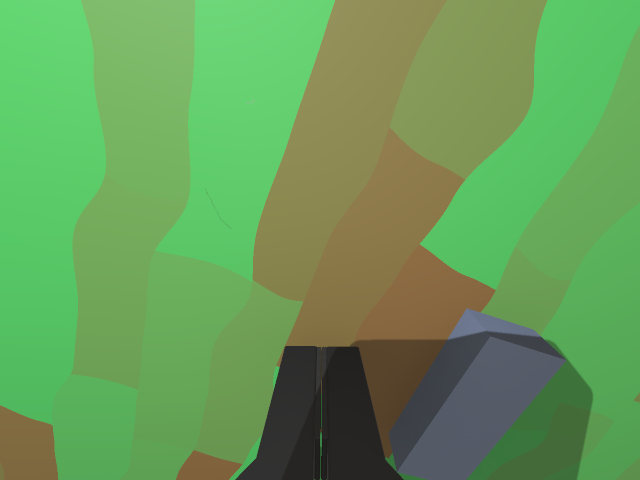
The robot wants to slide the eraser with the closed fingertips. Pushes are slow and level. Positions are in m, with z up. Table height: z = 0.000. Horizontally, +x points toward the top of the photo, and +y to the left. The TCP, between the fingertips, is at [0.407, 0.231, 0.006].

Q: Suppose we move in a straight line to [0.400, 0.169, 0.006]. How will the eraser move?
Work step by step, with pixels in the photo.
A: The push goes from [321, 365] to [516, 385].
In the photo, it goes mostly right.
The center of mass is at [463, 402].
The push's line passes above the center of mass.
Pushing right, above the center of mass, turns it clockwise.
Answer: It slides, and turns clockwise by about 50° (seen from above).

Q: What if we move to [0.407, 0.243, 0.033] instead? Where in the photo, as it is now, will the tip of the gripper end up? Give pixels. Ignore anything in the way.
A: [269, 457]

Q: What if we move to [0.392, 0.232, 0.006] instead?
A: [321, 402]

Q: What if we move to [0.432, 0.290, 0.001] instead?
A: [129, 285]
